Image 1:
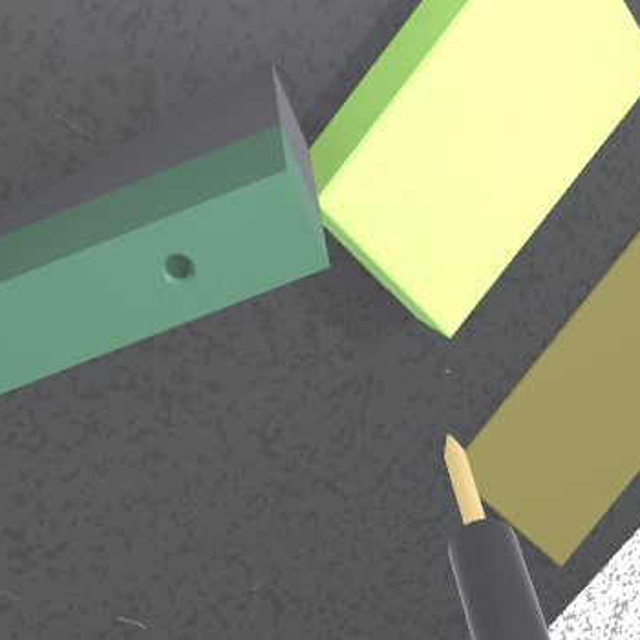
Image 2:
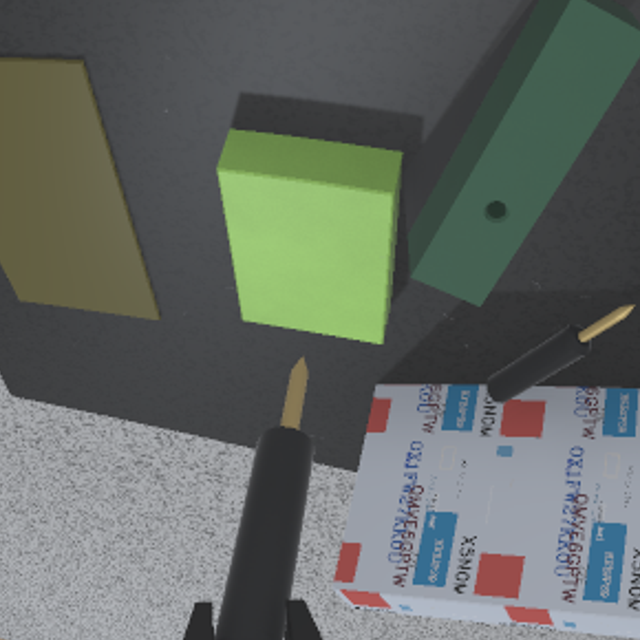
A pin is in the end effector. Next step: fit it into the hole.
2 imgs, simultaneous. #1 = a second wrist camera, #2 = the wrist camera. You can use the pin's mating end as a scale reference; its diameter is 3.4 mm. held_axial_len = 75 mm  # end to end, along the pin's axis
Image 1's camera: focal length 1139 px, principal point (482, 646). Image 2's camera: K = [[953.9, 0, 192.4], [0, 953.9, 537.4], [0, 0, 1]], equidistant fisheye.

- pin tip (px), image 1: (448, 435)
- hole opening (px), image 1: (178, 269)
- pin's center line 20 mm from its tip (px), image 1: (472, 514)
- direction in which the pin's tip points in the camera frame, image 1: [-0.21, -0.73, 0.65]
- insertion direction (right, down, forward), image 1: [-0.18, -0.70, 0.69]
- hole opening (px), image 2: (497, 211)
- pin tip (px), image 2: (302, 357)
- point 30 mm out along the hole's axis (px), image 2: (514, 288)
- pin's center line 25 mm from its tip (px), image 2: (287, 440)
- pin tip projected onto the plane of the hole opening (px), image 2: (309, 278)
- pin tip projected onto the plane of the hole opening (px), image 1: (423, 343)
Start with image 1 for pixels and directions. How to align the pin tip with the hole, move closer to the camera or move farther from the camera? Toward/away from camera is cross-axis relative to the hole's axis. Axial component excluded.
closer
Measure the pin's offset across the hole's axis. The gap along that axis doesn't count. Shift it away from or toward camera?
Toward
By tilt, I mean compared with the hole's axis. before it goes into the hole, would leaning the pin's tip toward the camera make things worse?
yes
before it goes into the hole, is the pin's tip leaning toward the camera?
yes
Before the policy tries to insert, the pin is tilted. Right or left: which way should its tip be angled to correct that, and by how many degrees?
Right, 2 degrees
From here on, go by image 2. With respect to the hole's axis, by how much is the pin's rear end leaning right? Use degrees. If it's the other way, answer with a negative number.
-3
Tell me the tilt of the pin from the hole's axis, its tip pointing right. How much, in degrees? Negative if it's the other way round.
+3
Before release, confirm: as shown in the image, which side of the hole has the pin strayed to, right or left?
Left
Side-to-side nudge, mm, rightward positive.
42.2 mm
